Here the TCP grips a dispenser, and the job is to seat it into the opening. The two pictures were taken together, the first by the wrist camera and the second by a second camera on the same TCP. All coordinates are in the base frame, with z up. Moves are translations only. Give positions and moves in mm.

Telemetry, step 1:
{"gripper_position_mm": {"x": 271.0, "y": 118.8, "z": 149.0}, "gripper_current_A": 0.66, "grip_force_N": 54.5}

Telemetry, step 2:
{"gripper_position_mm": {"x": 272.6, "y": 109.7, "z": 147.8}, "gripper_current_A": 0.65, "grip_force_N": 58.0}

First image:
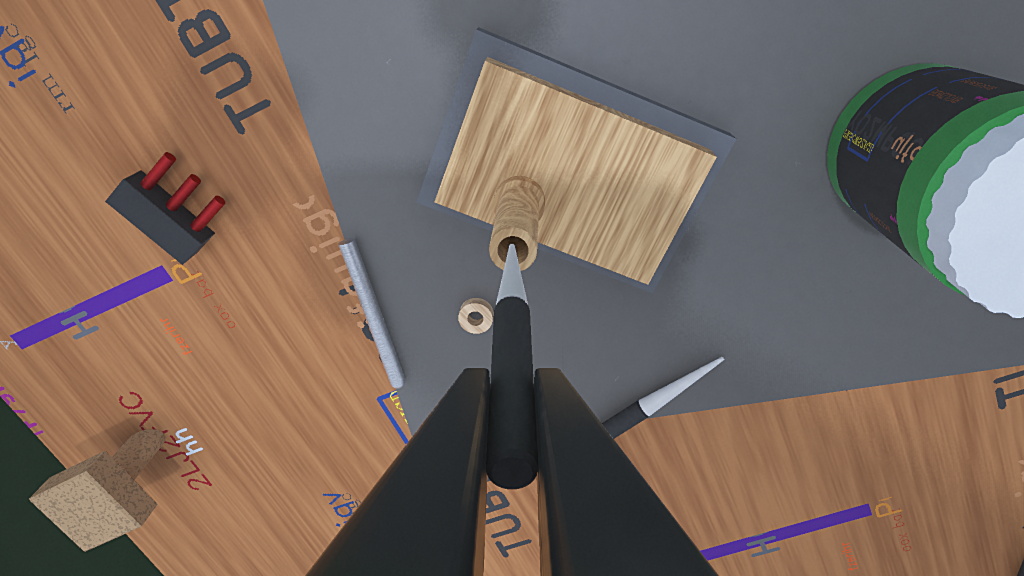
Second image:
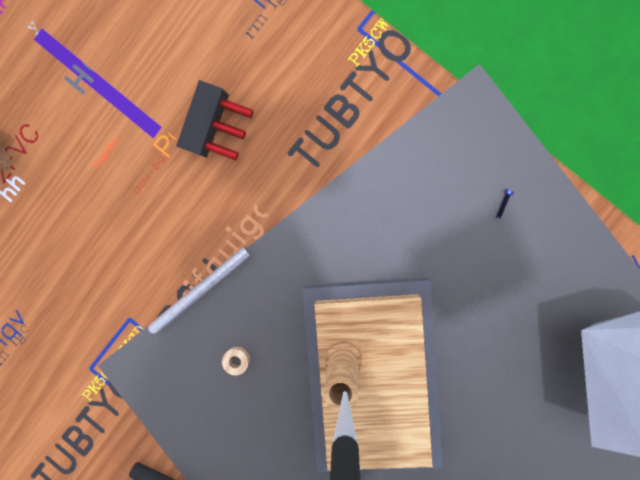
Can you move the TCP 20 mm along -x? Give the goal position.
{"x": 252.6, "y": 109.7, "z": 147.8}

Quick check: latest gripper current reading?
0.65 A

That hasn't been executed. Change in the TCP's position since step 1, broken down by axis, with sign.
{"x": 1.6, "y": -9.1, "z": -1.2}
